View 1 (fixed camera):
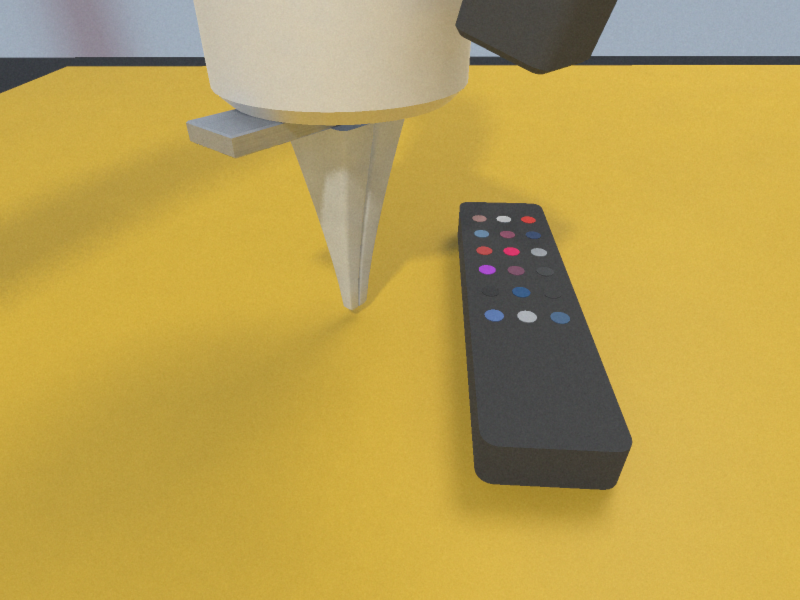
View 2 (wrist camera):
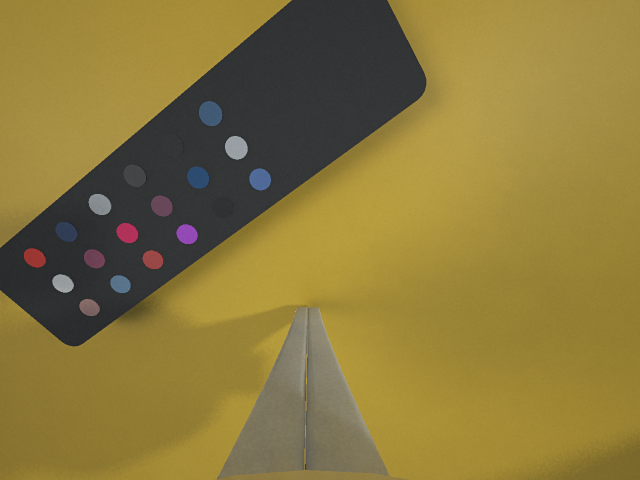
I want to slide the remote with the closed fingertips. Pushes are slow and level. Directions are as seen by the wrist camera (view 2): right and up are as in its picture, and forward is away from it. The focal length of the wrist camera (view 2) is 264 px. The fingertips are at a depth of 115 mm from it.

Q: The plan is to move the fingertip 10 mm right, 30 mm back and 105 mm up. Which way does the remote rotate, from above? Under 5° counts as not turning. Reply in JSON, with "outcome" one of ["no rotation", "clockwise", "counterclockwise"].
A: {"outcome": "counterclockwise"}

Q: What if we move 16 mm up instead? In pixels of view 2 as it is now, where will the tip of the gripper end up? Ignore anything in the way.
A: (307, 274)

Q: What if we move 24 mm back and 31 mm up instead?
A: (304, 239)

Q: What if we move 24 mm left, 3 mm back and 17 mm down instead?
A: (249, 352)
